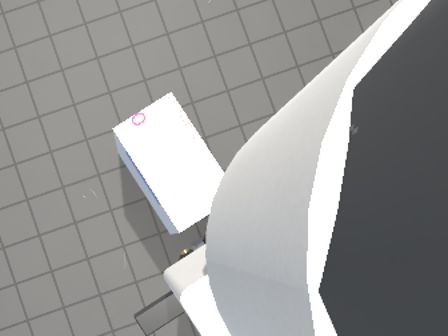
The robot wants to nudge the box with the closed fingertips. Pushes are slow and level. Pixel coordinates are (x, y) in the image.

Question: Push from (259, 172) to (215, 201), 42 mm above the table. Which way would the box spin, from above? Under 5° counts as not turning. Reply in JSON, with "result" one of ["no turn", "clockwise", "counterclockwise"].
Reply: {"result": "clockwise"}

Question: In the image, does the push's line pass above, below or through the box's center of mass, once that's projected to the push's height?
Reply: Below it

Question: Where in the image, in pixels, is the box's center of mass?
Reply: (170, 171)
